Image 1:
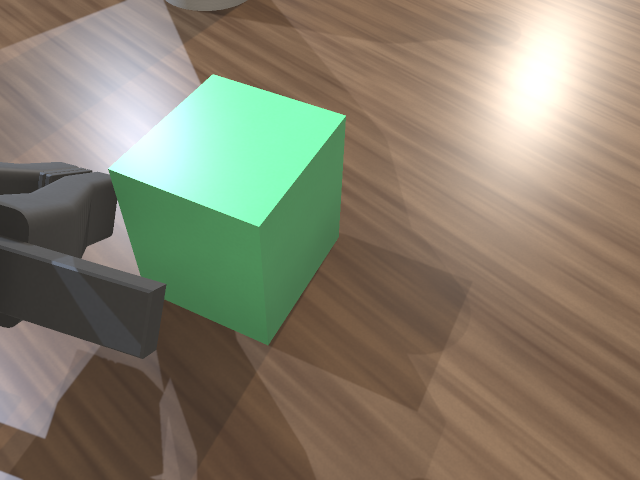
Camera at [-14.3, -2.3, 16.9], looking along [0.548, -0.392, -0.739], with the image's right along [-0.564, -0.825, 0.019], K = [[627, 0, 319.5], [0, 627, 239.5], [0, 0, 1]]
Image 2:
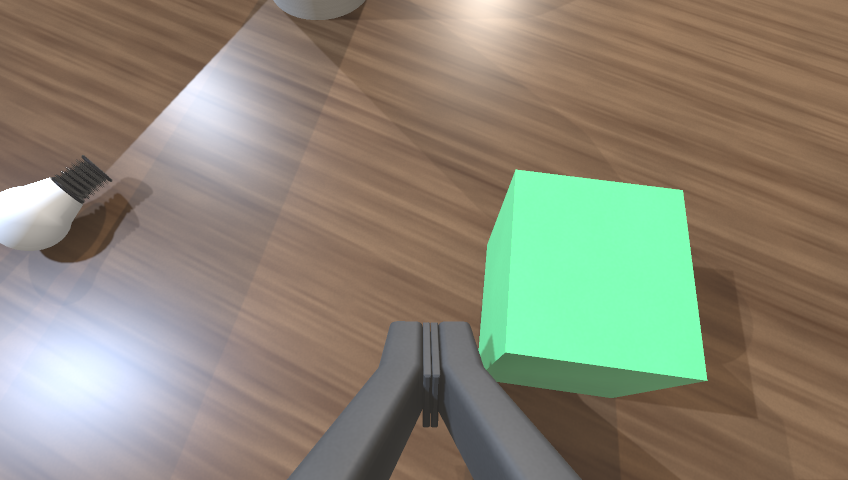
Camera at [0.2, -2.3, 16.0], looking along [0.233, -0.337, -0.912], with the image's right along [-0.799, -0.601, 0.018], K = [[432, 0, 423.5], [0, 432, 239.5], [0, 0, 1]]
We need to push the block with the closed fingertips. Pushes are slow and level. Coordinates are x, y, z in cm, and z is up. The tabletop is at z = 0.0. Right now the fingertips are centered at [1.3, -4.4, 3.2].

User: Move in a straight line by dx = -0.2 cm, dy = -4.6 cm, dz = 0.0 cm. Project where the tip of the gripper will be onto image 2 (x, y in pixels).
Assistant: [520, 237]

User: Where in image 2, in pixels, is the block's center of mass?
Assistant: [568, 294]

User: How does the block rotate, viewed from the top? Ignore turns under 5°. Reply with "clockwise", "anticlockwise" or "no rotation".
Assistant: clockwise
